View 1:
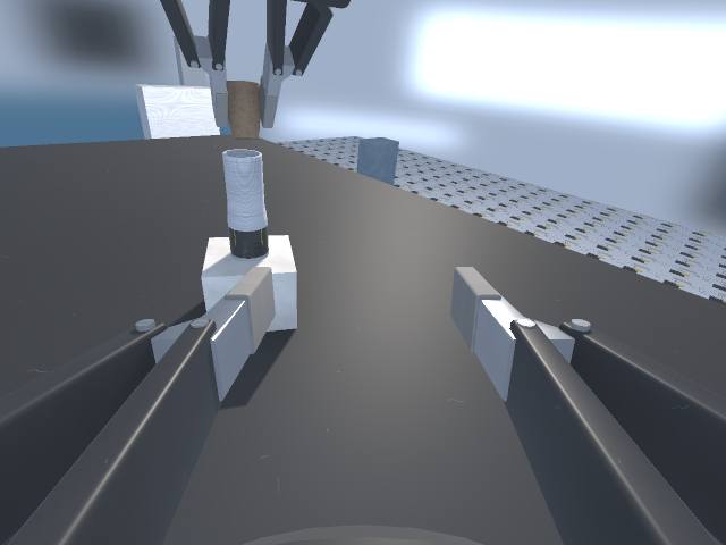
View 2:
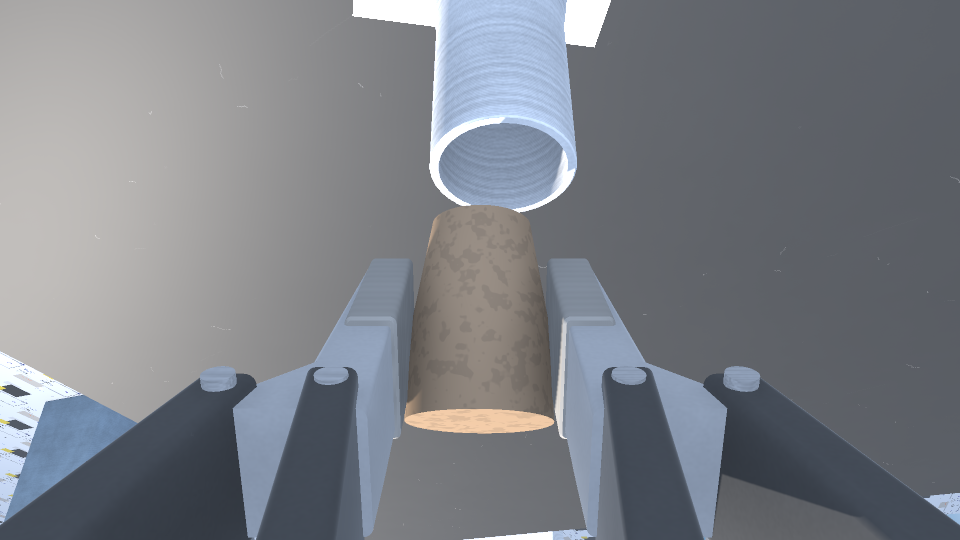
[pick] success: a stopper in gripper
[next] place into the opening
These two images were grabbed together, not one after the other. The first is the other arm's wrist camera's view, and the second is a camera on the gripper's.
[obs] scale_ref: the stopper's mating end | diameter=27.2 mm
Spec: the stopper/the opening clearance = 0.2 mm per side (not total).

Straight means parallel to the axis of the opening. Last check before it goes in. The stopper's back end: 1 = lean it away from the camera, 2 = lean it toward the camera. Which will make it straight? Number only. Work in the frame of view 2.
2
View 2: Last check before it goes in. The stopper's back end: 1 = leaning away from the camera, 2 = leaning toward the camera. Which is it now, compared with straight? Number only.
1
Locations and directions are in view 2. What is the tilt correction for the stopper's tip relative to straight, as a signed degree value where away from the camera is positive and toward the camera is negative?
+13°
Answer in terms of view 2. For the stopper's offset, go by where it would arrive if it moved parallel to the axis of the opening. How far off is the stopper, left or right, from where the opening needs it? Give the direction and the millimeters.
5 mm left
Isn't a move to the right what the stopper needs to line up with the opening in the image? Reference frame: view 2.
Yes
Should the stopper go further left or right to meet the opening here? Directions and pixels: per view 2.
right
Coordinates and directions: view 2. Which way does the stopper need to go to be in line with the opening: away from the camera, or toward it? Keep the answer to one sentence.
It needs to go toward the camera.
